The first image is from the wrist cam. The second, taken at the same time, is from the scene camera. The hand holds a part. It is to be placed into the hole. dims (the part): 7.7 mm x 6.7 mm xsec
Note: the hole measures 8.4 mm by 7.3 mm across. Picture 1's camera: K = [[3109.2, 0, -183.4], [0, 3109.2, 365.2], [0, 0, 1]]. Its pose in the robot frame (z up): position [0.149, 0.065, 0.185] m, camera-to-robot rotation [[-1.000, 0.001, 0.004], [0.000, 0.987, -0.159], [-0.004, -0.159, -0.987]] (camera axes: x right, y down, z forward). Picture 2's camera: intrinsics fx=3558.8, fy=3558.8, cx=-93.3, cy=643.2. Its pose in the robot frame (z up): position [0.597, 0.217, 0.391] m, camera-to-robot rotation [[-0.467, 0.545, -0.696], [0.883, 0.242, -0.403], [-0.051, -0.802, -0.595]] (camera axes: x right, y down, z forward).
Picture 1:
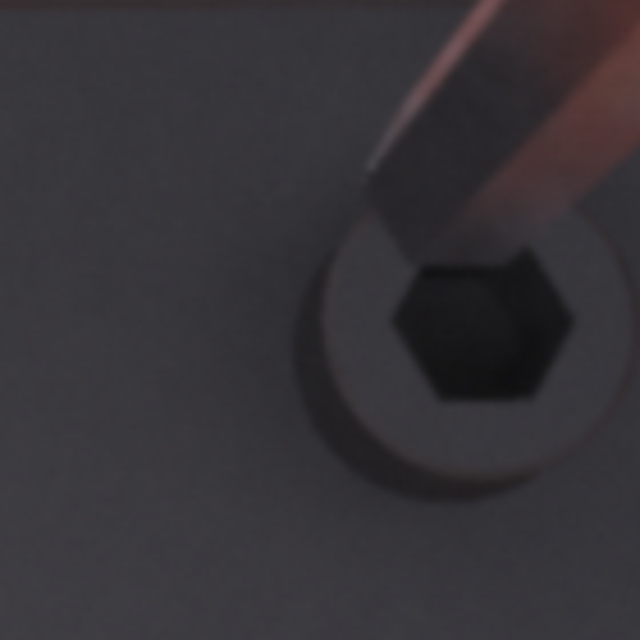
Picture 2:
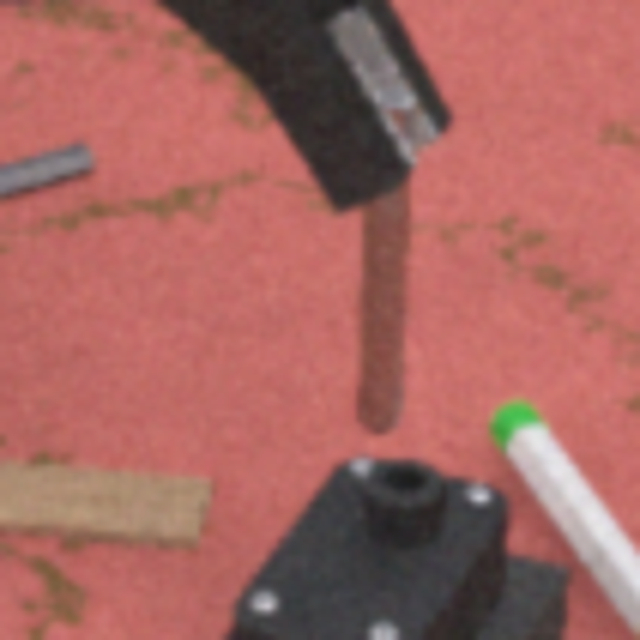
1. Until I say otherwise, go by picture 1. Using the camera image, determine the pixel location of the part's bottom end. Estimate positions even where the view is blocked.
(451, 187)

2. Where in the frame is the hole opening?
(483, 320)

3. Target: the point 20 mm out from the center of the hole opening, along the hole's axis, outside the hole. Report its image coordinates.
(591, 230)

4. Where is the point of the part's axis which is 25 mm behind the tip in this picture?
(601, 23)

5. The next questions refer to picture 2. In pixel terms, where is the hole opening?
(404, 480)

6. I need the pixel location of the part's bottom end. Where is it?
(379, 424)

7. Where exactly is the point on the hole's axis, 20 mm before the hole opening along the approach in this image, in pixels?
(407, 380)

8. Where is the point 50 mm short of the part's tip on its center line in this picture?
(388, 161)

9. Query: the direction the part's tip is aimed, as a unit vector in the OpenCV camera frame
[0.05, 0.80, 0.59]

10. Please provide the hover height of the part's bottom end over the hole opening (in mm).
12.8 mm

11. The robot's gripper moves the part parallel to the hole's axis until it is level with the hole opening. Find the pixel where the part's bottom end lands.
(377, 487)

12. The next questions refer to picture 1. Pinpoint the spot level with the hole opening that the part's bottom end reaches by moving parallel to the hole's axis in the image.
(395, 248)

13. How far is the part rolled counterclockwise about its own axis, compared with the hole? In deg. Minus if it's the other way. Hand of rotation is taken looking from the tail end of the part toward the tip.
0

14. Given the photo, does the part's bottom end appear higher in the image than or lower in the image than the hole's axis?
Higher

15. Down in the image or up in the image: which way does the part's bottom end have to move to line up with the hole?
Down

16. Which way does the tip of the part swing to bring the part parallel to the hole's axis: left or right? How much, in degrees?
0°

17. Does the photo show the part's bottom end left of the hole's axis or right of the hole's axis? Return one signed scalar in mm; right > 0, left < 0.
-3.9

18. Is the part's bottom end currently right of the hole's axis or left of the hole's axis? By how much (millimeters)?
Left, 3.9 mm

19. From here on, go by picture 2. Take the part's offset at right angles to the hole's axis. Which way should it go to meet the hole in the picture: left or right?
Right
